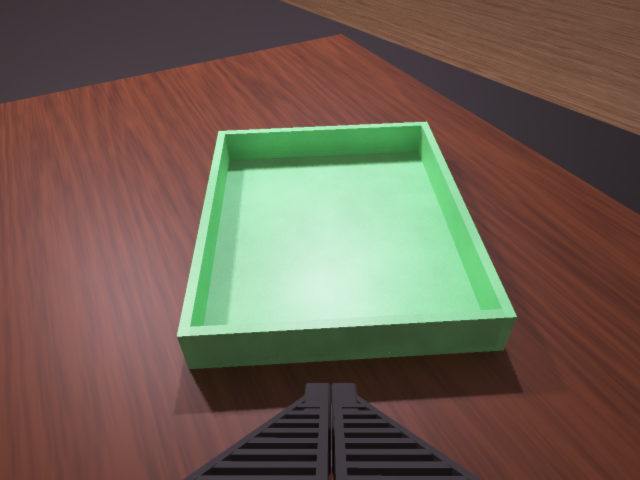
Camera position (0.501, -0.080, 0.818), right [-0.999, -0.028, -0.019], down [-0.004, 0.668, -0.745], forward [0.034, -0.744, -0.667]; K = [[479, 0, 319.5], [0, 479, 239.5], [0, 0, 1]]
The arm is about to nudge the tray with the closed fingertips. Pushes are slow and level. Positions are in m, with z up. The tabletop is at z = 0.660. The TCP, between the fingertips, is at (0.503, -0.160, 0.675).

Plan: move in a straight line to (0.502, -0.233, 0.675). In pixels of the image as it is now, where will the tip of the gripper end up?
(335, 248)

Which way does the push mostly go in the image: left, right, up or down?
up

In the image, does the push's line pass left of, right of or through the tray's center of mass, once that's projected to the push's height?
Through it

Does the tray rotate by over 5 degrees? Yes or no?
No
